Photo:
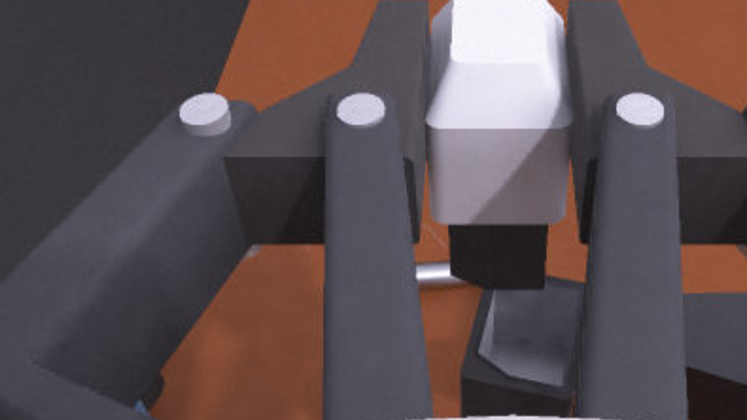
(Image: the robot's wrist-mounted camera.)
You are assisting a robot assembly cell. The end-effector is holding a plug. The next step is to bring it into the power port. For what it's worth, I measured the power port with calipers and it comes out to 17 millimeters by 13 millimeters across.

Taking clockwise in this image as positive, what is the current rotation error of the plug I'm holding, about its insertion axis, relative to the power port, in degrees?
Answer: -13°
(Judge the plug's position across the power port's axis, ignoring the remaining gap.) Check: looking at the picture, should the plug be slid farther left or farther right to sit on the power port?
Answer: Farther right
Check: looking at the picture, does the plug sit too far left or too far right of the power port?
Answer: Too far left
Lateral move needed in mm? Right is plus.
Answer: 6 mm
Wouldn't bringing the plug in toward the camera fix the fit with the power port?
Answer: Yes
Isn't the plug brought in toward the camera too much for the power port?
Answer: No
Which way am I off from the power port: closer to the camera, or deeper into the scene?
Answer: Deeper into the scene.
